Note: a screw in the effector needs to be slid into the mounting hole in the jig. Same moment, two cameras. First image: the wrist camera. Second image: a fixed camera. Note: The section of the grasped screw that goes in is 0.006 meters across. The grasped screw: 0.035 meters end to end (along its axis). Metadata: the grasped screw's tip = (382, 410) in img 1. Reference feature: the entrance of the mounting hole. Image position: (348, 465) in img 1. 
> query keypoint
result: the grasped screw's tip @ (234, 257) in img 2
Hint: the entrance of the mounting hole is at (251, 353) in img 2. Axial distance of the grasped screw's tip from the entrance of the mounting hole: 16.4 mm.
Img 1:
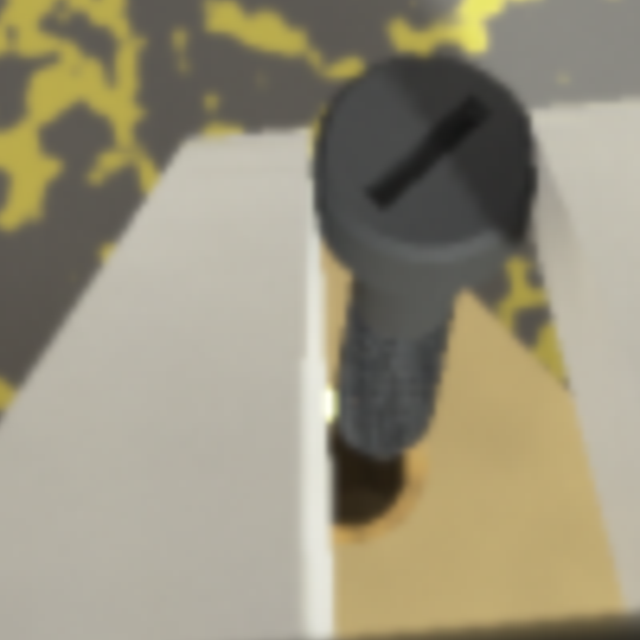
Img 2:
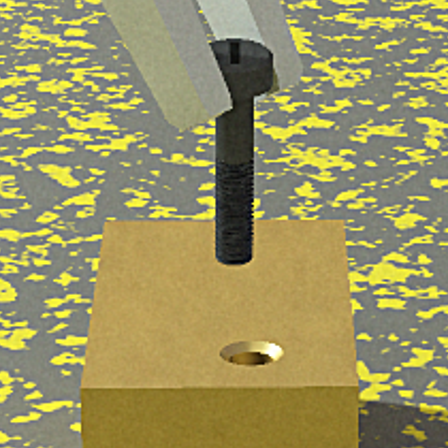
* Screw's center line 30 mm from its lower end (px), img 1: (421, 191)
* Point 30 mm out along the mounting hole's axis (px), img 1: (330, 325)
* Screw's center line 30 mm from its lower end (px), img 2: (234, 81)
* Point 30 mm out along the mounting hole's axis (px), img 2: (249, 171)
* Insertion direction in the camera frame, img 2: [0.00, 0.96, 0.29]
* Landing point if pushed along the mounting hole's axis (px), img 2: (235, 355)
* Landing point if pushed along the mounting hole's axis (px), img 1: (389, 481)

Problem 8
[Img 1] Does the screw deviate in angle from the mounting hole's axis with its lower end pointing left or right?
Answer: Left

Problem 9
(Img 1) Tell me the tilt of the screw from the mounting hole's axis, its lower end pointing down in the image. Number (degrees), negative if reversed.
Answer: +6
